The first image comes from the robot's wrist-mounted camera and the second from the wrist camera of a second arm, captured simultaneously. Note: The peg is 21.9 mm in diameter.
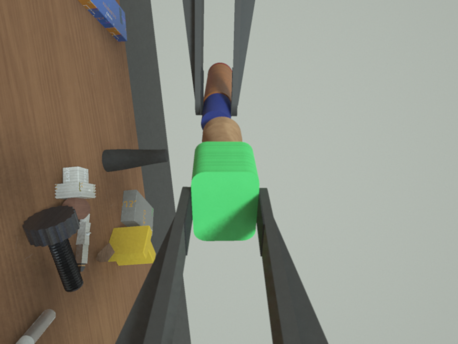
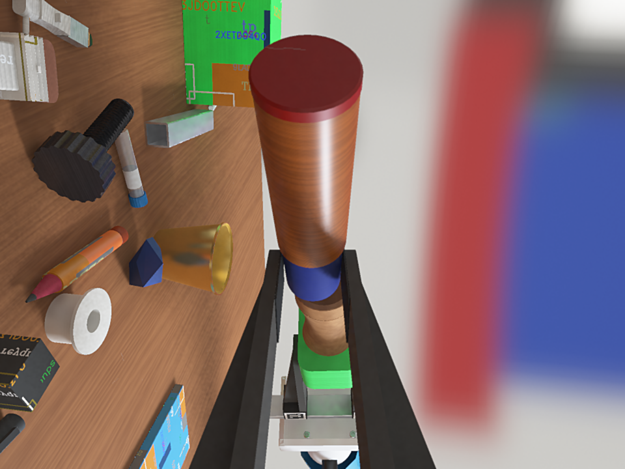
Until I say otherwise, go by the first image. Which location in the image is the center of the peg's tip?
(215,124)

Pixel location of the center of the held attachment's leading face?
(221,134)

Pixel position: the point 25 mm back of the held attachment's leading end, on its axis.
(222,151)

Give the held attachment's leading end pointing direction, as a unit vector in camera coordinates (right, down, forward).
[-0.04, -0.53, 0.85]

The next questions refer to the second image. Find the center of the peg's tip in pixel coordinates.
(313,275)

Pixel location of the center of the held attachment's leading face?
(324,281)

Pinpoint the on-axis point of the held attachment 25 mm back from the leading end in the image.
(326,307)

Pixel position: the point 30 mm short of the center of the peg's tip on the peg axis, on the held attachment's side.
(314,303)

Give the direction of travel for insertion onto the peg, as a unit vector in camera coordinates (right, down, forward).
[-0.02, -0.51, -0.86]

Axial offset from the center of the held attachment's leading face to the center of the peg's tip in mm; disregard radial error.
10.5 mm

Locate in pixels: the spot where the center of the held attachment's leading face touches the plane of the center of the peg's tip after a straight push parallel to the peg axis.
(324,270)

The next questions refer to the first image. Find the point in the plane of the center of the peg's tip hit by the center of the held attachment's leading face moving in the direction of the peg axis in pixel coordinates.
(222,127)

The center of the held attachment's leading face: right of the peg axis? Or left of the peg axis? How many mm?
4.7 mm right

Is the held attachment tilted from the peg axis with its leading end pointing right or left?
Left

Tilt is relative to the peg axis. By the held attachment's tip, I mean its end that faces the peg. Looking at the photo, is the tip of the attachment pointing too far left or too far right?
It's pointing too far left.

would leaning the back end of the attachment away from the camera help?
yes

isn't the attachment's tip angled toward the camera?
no

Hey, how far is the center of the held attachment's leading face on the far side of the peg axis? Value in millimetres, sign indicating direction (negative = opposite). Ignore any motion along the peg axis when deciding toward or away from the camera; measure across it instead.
+1.9
